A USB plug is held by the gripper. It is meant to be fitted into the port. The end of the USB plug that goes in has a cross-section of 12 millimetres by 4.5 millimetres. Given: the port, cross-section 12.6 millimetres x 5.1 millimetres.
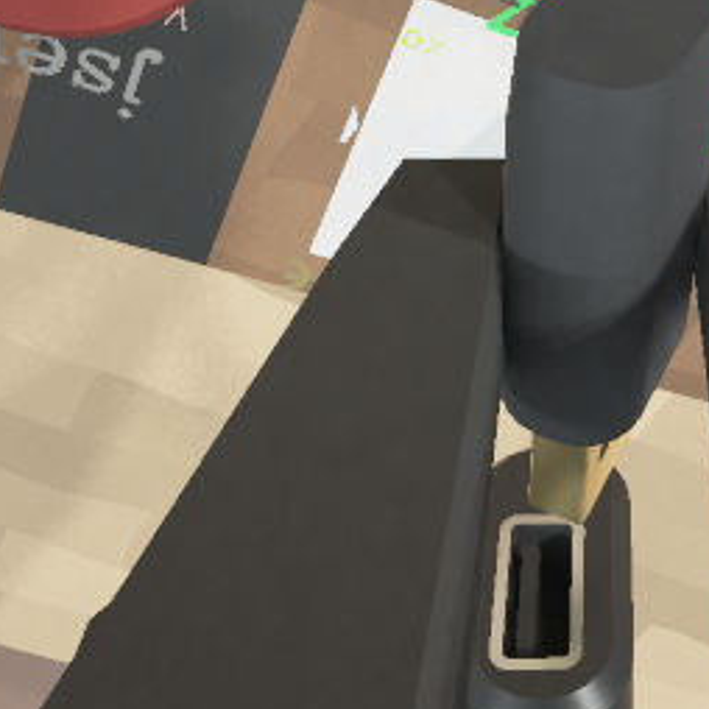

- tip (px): (586, 457)
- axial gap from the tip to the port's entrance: 8.9 mm
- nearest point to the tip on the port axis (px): (535, 509)

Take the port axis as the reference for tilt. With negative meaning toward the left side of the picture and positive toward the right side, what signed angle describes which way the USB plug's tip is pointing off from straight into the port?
-3°

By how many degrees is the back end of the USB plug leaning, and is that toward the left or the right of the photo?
3°, toward the right.

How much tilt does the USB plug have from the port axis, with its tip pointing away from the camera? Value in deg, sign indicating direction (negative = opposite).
8

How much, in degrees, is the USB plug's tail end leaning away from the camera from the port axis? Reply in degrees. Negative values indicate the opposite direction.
-8
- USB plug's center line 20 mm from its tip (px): (603, 278)

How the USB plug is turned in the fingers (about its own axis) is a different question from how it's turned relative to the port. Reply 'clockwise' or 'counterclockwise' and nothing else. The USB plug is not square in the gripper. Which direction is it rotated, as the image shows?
clockwise

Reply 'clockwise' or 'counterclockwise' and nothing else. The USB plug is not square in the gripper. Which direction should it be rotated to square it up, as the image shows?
counterclockwise
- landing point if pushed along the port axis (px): (587, 534)
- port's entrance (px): (539, 587)

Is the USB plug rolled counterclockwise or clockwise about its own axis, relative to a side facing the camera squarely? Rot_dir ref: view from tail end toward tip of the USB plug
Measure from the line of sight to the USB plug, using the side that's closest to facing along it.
clockwise
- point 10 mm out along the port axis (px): (535, 498)

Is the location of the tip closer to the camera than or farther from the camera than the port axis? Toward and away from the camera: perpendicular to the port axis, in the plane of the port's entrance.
farther

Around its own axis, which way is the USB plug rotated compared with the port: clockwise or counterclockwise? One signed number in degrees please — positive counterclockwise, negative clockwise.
-23

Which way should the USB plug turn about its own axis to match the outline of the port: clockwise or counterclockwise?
counterclockwise
